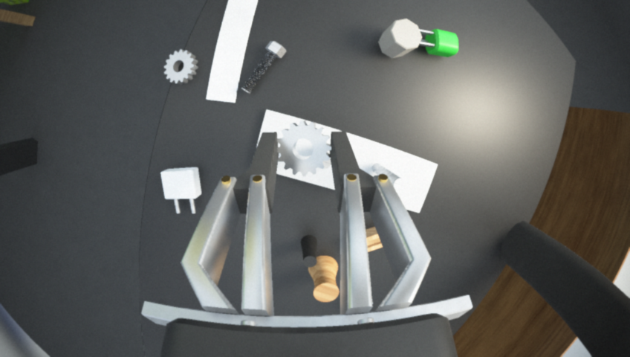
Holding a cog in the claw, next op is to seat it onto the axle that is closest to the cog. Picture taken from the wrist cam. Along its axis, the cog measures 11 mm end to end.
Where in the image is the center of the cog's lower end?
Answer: (305, 147)

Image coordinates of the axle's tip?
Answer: (324, 162)

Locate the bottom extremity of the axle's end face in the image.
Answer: (324, 169)

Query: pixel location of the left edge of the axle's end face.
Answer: (317, 162)

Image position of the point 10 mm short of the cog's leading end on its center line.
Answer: (303, 148)

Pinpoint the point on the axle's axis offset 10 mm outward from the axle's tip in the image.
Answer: (325, 164)

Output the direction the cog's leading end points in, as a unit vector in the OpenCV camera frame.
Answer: [0.10, -0.26, 0.96]

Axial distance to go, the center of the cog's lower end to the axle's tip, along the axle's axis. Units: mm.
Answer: Hard to tell from nearly end-on: roughly 0 to 12 mm. A look from the side would help.

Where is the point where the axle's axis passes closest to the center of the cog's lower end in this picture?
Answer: (324, 163)

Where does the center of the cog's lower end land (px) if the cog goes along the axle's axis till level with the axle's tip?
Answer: (305, 146)

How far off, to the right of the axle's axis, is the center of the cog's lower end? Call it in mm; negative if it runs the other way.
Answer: -12

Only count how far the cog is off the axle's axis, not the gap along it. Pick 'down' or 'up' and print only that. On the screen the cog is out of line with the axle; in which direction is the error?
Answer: up

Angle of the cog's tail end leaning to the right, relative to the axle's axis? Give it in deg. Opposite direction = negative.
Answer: -8

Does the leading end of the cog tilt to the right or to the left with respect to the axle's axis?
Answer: right

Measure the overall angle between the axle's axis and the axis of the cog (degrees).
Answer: 8 degrees
